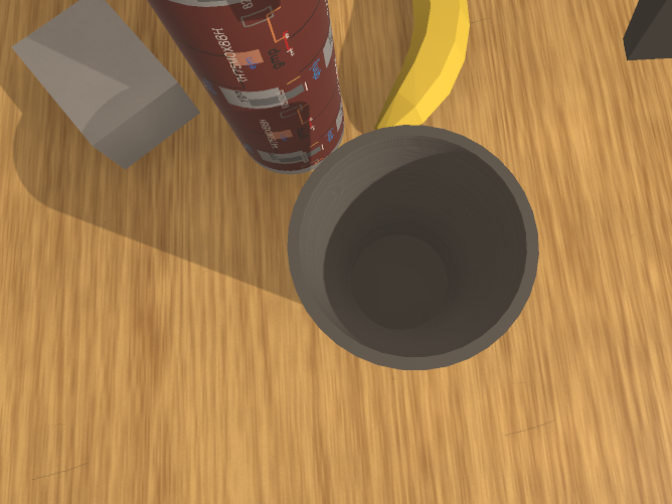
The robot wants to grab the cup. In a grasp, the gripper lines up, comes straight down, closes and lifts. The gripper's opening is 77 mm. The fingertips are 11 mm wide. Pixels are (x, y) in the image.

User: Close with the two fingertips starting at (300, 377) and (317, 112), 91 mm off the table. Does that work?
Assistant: No
